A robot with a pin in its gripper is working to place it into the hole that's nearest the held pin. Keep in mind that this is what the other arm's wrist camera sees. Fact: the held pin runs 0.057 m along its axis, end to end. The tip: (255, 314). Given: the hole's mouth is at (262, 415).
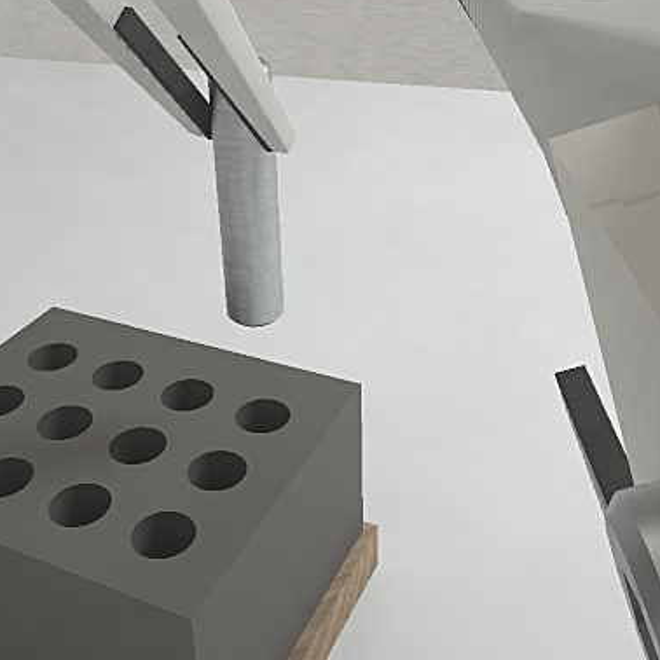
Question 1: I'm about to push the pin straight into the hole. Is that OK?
Yes. It's lined up and straight, so push it straight in.
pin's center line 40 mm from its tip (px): (244, 144)
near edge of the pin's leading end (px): (256, 326)
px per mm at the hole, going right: 4.3
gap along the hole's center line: 27.5 mm
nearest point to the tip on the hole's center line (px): (255, 314)
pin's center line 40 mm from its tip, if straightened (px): (244, 144)
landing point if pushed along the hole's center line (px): (262, 415)
